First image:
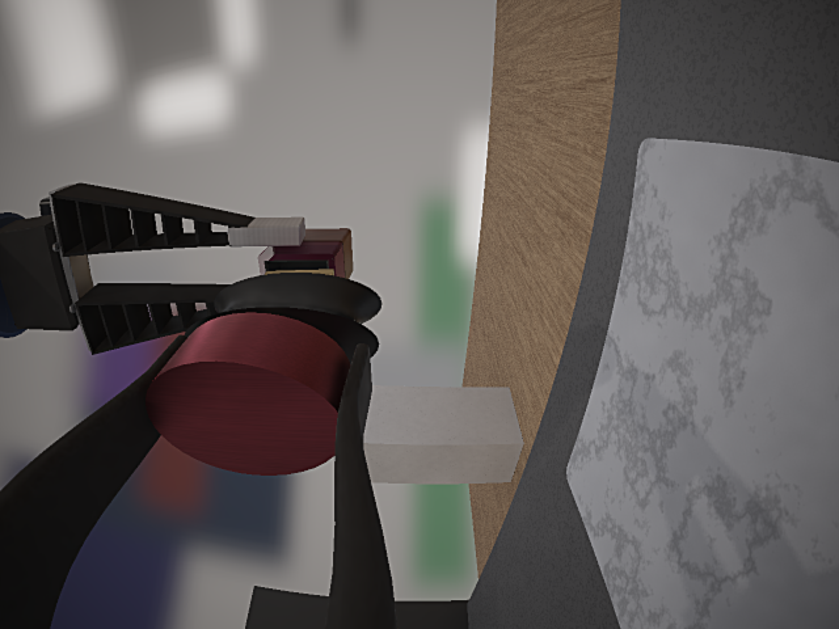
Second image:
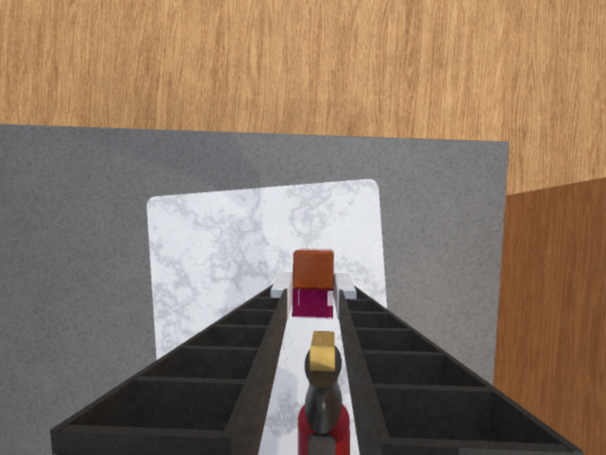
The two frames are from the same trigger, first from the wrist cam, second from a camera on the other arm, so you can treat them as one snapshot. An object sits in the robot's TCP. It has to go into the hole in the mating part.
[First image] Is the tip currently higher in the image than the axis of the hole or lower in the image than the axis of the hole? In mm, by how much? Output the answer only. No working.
higher, 5 mm

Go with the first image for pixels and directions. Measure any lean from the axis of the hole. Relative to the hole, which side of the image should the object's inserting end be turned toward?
Right

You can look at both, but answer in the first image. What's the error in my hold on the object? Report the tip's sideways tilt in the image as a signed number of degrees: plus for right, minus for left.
-5°

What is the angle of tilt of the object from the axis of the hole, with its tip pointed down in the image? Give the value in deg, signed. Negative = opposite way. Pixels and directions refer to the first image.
1

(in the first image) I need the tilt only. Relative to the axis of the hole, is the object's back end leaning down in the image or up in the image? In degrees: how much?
up, 1°

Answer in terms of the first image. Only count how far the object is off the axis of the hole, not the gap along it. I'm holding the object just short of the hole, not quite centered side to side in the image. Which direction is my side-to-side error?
Rightward.

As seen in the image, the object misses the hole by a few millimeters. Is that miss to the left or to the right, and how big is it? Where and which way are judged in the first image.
To the right, 8 mm

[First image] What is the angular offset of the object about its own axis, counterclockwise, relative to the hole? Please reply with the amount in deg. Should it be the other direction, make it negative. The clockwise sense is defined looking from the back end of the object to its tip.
0

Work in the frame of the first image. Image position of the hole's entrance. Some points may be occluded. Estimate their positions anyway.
(297,279)

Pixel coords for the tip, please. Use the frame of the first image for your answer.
(302,287)

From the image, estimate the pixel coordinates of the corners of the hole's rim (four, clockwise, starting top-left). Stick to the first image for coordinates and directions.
(266,262), (325,262), (329,297), (271,296)

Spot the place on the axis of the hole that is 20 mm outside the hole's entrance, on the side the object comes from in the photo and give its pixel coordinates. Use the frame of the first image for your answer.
(281,302)

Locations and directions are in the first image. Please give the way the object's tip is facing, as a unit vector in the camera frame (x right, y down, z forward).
[-0.05, -0.46, 0.88]

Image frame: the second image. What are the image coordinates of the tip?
(323,338)

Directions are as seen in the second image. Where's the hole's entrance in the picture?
(314,311)

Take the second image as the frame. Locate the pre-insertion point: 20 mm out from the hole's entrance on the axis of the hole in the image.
(313,345)

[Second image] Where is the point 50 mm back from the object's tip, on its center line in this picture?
(323,418)

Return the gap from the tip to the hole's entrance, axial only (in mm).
18 mm

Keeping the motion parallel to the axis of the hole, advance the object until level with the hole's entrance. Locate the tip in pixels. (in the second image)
(323,308)

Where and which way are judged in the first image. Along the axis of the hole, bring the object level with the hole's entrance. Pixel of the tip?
(315,268)
